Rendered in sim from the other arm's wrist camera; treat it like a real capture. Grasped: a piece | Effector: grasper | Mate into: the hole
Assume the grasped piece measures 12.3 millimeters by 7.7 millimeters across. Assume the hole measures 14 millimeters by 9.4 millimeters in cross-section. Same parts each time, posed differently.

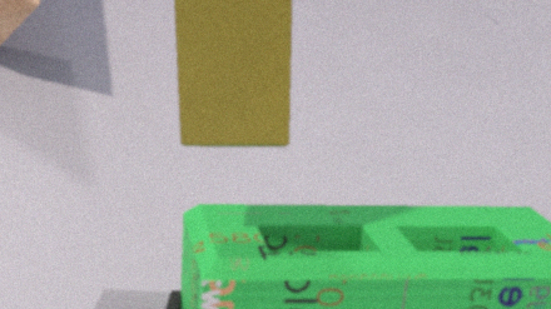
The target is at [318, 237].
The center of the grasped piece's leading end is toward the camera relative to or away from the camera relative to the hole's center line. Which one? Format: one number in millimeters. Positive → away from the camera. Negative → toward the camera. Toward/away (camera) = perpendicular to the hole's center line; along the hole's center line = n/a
-3

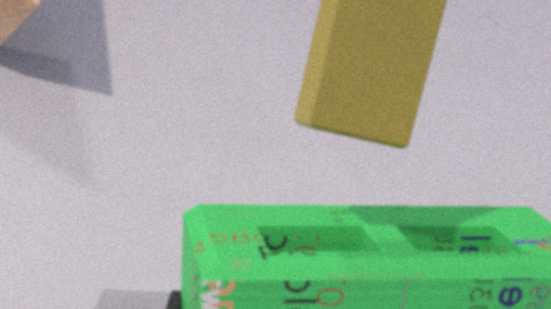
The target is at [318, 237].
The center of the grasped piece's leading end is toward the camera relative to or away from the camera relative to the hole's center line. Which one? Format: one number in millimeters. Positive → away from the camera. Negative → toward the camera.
1

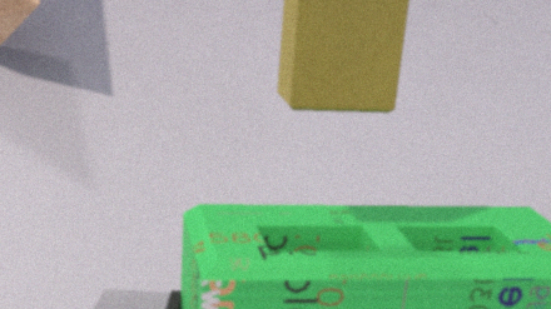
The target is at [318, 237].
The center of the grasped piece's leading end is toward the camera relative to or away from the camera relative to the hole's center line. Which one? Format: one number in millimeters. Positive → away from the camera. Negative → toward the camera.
0
